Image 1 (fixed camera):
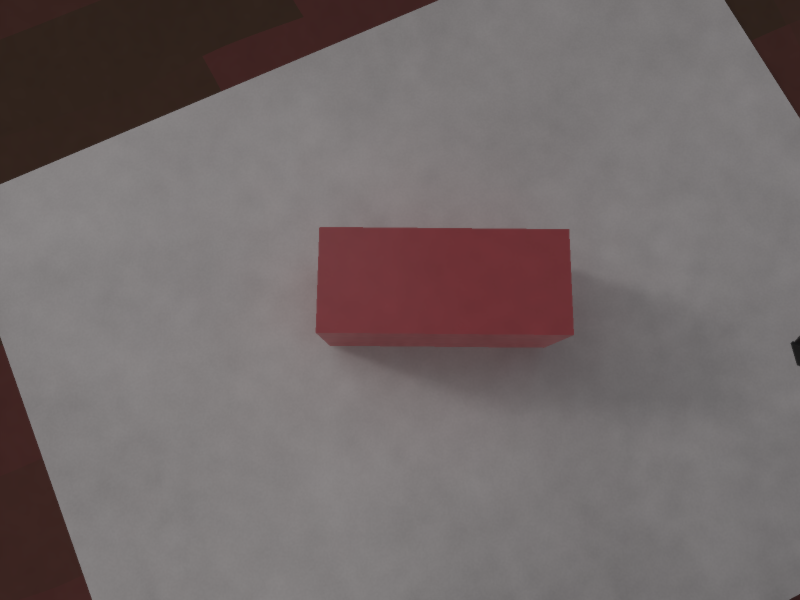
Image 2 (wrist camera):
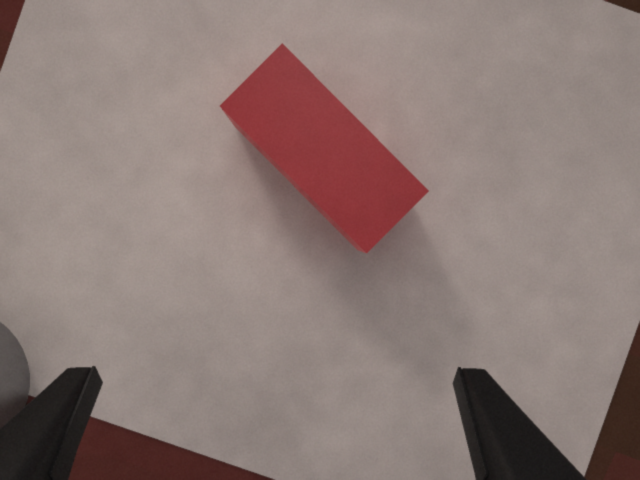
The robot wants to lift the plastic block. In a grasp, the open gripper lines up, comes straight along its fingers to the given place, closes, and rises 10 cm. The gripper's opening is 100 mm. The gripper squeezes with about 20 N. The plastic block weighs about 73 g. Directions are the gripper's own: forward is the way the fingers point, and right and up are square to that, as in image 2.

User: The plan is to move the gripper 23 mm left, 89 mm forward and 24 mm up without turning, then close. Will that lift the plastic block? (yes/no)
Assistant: no

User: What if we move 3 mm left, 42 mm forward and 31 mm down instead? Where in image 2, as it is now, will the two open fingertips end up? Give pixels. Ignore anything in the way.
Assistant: (152, 326) and (409, 327)

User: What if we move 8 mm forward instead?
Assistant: (109, 349) and (448, 350)

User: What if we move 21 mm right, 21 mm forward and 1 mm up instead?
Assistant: (188, 314) and (506, 315)

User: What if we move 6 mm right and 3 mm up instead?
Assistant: (117, 367) and (477, 368)

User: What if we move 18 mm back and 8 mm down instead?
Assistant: (85, 449) and (463, 449)

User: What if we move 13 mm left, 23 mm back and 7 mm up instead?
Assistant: (1, 440) and (427, 440)
